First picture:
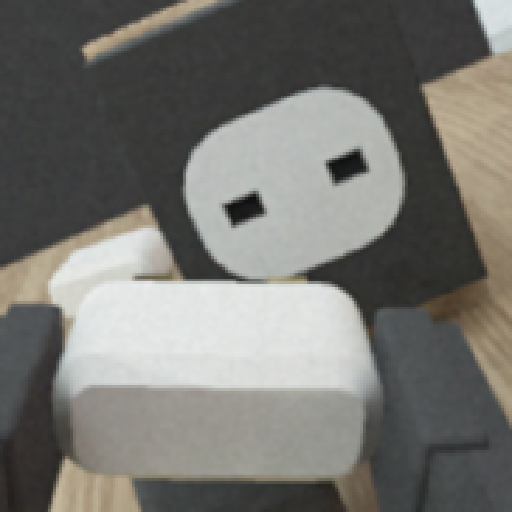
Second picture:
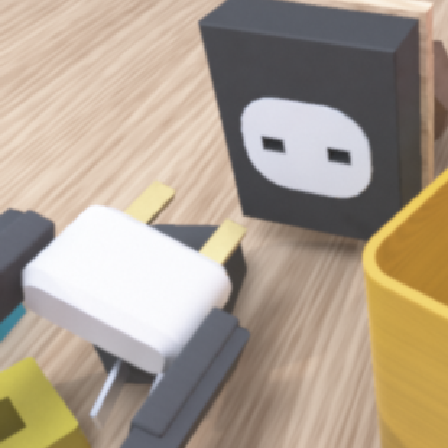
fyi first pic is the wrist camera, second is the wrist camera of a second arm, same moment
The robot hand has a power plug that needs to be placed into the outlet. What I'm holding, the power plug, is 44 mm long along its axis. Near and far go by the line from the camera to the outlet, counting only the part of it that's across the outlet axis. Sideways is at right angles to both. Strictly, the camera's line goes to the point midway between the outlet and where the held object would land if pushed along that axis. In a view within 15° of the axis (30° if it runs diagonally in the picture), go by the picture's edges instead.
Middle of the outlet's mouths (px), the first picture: [295, 187]
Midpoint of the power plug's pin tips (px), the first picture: [219, 285]
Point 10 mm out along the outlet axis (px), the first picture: [300, 202]
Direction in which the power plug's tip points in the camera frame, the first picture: [0.01, -0.33, 0.95]
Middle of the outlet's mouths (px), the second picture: [305, 150]
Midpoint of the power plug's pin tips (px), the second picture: [201, 207]
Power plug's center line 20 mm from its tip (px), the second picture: [157, 258]
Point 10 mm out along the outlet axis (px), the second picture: [291, 169]
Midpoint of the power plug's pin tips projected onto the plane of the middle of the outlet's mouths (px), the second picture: [256, 145]
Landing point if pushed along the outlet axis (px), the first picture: [219, 227]
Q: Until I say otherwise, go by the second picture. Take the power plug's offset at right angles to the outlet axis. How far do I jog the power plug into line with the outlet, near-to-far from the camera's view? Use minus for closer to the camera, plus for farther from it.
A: -11.7 mm
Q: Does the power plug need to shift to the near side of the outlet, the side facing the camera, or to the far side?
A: near
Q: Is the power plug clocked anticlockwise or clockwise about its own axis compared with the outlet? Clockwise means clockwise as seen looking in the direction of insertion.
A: Clockwise
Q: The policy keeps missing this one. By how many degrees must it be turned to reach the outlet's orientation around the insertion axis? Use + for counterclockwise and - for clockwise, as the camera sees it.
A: 24°
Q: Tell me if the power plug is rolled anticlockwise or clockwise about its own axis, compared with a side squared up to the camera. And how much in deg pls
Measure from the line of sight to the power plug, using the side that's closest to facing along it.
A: 16° anticlockwise
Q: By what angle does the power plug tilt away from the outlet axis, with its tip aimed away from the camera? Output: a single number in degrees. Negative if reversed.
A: -3
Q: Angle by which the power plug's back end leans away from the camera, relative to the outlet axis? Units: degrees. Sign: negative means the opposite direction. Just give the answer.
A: 3
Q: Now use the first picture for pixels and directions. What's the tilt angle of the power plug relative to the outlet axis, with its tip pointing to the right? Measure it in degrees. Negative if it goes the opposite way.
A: 1
